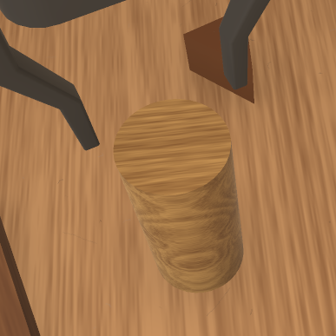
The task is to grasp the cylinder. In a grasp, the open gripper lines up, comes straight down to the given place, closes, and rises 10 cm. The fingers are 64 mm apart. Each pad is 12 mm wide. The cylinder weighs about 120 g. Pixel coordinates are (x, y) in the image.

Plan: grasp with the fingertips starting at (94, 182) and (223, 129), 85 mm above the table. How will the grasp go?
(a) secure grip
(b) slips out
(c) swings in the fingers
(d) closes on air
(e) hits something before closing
a
